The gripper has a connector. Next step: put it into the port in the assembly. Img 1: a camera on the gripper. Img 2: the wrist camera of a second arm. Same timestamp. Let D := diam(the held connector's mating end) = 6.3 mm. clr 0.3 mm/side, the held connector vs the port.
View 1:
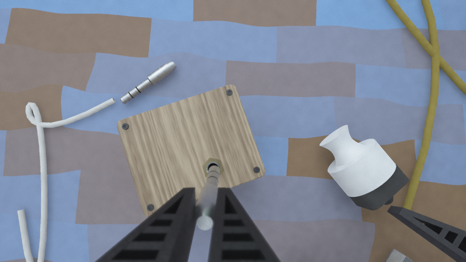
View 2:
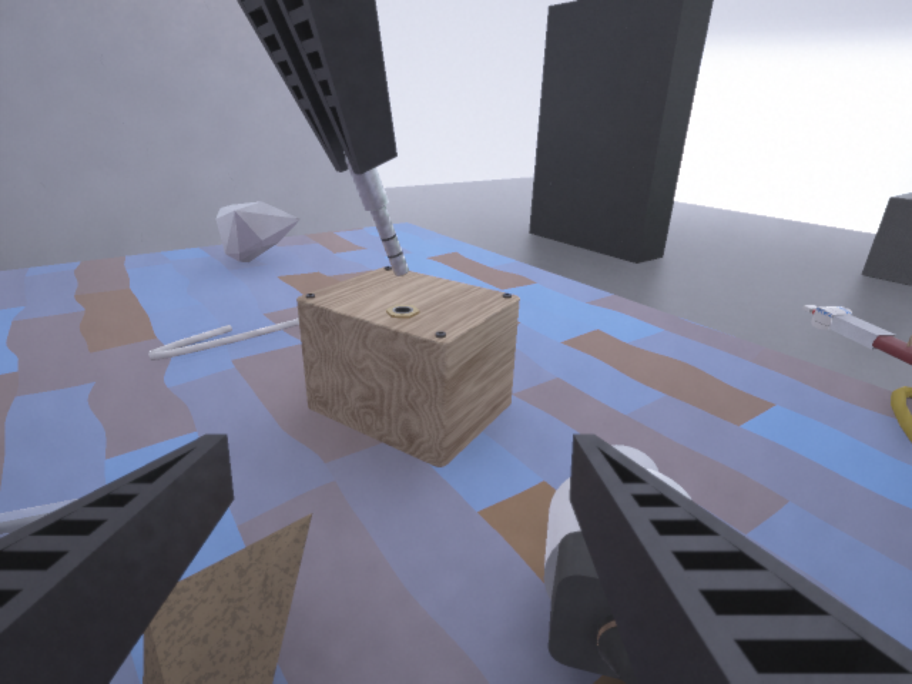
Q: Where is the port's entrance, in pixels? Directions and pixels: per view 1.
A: (213, 168)

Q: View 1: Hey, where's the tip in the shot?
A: (214, 170)

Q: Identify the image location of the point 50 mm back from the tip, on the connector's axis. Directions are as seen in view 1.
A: (206, 215)

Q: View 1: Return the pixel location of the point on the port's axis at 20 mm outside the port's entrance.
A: (212, 169)

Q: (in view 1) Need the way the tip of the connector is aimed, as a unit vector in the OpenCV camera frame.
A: [0.00, -0.23, 0.97]

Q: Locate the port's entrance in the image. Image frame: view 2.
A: (402, 309)

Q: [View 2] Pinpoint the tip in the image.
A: (402, 273)

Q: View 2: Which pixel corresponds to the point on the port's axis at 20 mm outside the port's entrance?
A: (402, 264)

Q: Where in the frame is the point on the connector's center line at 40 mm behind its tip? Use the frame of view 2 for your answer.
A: (366, 179)

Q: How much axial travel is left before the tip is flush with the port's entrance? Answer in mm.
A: 16 mm

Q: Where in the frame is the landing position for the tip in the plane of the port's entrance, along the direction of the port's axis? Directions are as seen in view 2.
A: (403, 311)

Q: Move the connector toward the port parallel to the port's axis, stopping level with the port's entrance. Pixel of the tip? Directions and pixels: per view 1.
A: (214, 169)

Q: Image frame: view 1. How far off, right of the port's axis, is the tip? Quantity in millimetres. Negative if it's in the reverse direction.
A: 1

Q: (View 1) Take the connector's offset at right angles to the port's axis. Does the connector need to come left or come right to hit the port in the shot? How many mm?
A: Left, 1 mm

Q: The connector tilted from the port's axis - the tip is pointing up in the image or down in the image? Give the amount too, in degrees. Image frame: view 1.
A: Up, 20 degrees

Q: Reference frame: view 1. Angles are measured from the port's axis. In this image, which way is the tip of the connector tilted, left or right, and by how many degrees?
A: Right, 3 degrees

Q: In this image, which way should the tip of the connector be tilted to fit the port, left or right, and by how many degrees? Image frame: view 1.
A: Left, 3 degrees

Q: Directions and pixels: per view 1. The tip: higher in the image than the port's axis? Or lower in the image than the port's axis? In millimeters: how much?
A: Lower, 1 mm

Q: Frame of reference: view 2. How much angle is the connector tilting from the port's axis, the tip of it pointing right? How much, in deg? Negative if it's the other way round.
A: 18
